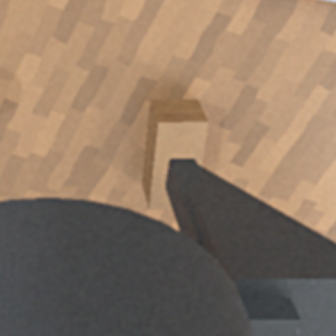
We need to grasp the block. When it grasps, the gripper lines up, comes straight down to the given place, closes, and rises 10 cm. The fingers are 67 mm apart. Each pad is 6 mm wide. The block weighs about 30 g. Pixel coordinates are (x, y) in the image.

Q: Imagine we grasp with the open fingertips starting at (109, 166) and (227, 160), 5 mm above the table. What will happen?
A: It's held firmly, and lifts cleanly.
